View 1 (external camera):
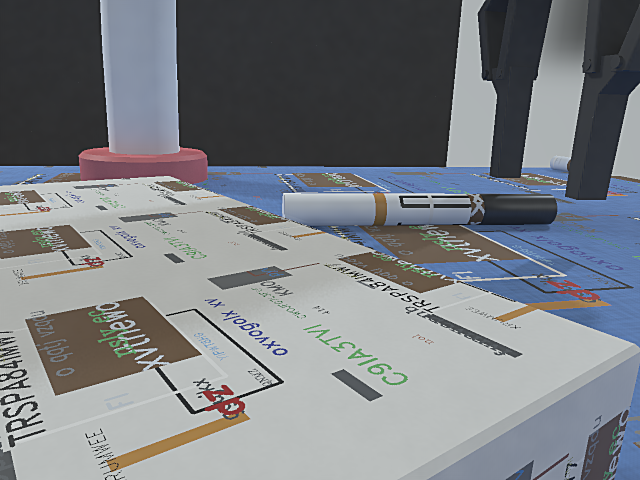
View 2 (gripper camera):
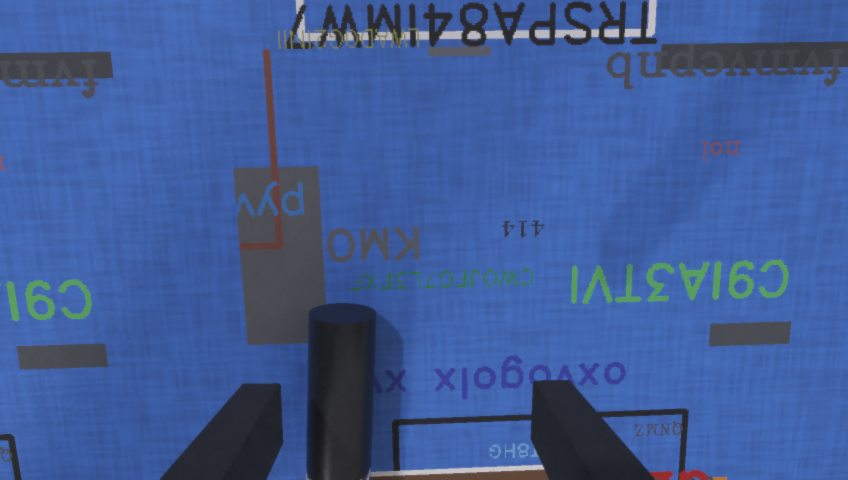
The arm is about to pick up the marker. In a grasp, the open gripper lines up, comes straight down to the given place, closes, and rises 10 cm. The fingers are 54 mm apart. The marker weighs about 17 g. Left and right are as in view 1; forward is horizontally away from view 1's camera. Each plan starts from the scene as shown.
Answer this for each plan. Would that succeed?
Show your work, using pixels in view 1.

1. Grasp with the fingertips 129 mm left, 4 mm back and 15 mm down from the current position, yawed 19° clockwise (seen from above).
Open fingertips: (259, 222) and (283, 199)
Their height above the table: 8 mm
Way in: clear.
The fingers overlap it by 8 mm from their tips.
They meet a corner or a slope.
That's too steep for friction to hold.
Answer: No.

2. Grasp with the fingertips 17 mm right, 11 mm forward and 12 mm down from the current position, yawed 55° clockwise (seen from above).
Open fingertips: (540, 214) and (577, 201)
Their height above the table: 11 mm
Way in: clear.
The fingers overlap it by 5 mm from their tips.
They only catch its edge, so the first finger pushes it aside.
Answer: No.

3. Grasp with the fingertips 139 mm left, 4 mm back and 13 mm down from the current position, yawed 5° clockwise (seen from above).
Open fingertips: (252, 194) and (250, 217)
Their height above the table: 10 mm
Way in: clear.
Between the pads: nothing. They close 8 mm to the side of it.
Answer: No.
